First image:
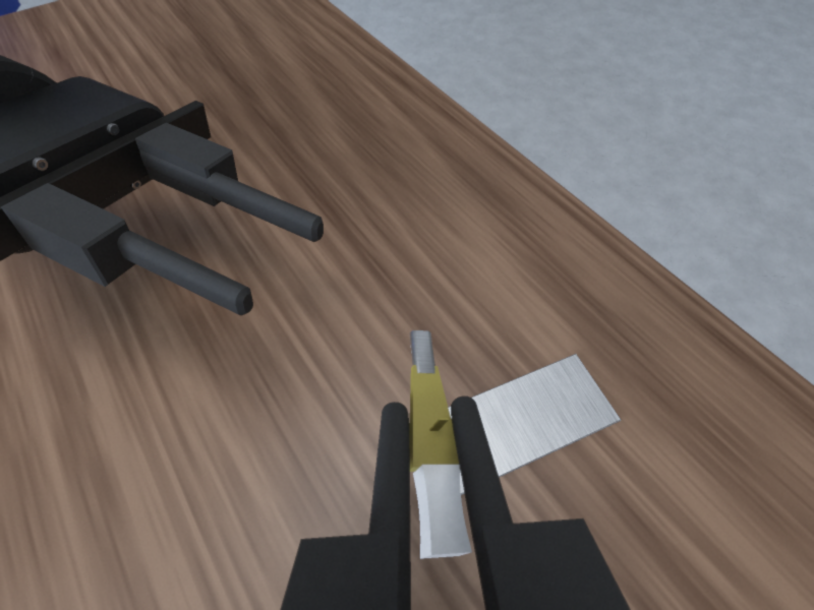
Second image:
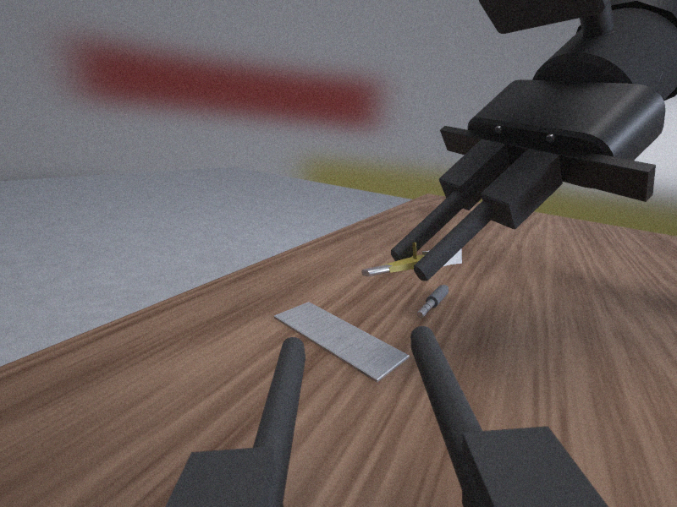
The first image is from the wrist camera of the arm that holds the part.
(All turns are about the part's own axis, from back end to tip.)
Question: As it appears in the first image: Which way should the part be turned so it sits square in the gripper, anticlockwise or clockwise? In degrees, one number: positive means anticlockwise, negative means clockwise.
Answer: +19.1
